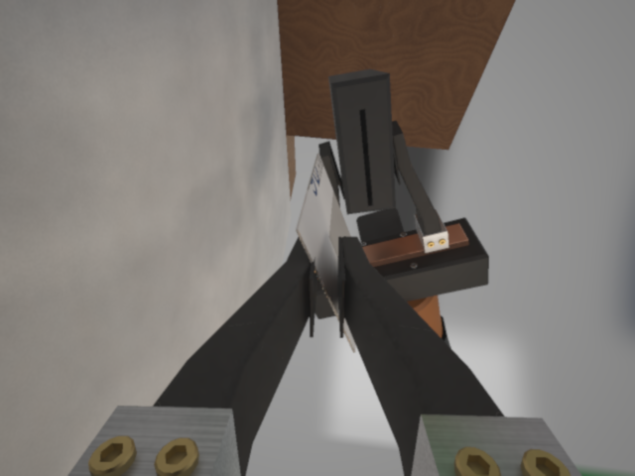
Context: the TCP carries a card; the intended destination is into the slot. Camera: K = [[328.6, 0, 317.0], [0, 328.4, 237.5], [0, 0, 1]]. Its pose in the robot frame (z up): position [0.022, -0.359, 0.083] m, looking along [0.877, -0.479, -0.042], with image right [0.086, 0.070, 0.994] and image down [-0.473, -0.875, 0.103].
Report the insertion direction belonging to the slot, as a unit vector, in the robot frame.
[1.00, 0.00, -0.07]

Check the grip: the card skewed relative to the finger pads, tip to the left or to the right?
right

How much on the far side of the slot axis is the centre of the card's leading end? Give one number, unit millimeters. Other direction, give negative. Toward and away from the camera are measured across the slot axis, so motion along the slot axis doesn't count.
12

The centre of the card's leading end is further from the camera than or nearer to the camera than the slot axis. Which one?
further

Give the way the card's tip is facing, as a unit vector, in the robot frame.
[1.00, 0.01, -0.01]

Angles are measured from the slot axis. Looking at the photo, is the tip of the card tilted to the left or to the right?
To the right.

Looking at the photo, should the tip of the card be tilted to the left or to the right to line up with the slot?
To the left.

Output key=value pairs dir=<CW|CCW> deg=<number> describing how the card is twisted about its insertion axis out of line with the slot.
dir=CCW deg=13

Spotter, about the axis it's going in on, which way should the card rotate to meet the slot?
Clockwise

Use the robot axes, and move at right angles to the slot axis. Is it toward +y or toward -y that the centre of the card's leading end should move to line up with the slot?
+y

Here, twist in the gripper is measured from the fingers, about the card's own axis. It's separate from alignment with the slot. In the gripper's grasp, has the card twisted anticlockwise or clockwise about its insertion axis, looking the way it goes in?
Anticlockwise

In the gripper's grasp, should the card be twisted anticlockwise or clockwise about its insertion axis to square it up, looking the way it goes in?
Clockwise

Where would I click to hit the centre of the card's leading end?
[335, 198]

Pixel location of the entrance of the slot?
[366, 161]

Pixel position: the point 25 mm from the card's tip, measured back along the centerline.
[334, 217]

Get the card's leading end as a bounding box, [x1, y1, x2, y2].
[318, 155, 351, 236]

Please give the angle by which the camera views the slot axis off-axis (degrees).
17

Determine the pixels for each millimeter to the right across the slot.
1.8

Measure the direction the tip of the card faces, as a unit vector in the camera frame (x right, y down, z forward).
[0.07, -0.49, 0.87]
